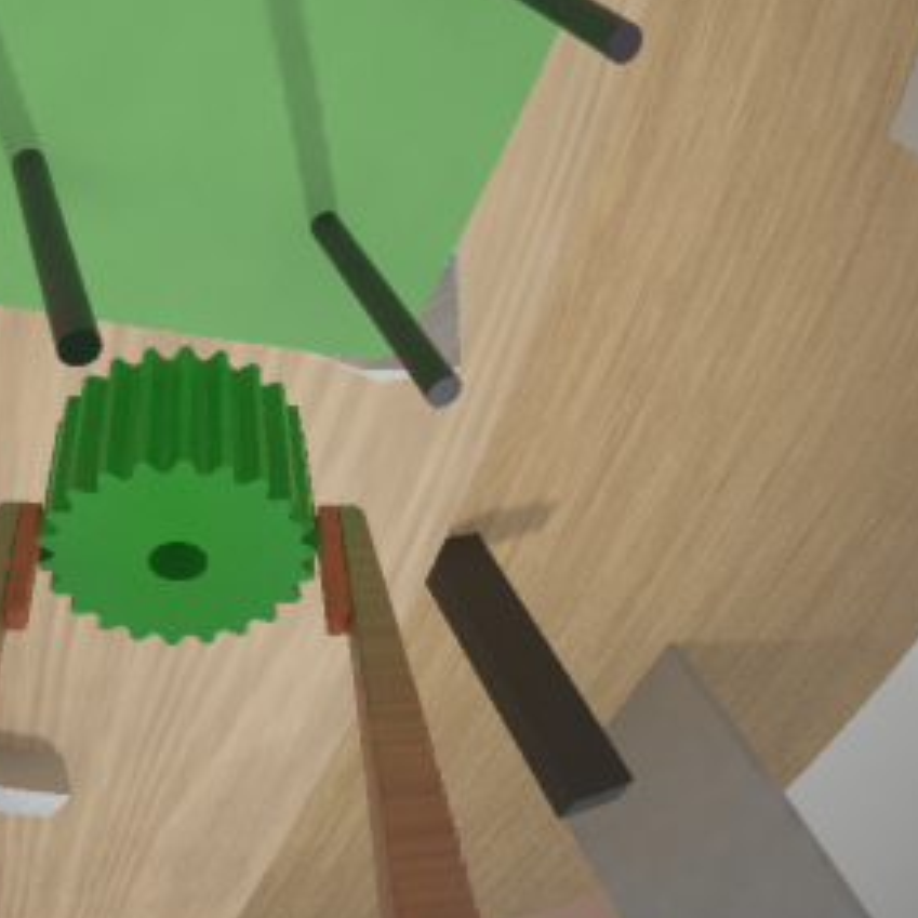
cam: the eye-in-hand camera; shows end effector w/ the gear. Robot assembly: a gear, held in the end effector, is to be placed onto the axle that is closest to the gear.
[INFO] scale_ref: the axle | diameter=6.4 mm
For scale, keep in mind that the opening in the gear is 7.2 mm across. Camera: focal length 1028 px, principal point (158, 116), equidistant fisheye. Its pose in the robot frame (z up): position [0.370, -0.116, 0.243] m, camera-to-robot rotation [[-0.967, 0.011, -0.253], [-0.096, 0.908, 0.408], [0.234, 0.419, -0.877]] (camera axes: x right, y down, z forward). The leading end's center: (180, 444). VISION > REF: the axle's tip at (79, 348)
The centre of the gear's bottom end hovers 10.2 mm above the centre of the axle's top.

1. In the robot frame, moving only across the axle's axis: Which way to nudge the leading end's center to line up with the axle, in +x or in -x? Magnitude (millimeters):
+x, 12.4 mm
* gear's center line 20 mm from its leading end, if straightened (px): (222, 553)

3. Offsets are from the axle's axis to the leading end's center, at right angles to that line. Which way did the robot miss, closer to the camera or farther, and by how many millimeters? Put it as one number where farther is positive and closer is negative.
+13.0 mm

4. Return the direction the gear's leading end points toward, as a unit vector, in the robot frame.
[-0.27, 0.01, -0.96]

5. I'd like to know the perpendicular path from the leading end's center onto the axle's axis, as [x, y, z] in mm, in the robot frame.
[12.4, -9.6, 0.0]
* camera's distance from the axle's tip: 13.8 cm
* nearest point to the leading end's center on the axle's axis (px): (93, 397)
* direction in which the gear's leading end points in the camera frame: [0.03, -0.39, 0.92]
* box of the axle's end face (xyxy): [56, 329, 103, 367]

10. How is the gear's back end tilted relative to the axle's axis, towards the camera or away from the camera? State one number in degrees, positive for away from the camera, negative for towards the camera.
-5.8
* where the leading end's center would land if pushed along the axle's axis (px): (162, 396)
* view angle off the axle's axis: 39.0°

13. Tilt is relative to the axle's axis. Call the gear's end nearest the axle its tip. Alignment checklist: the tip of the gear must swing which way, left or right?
left

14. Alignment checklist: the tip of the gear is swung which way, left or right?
right

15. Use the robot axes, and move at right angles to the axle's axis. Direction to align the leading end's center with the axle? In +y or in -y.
-y
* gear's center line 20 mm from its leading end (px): (177, 553)
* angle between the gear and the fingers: 0.0°
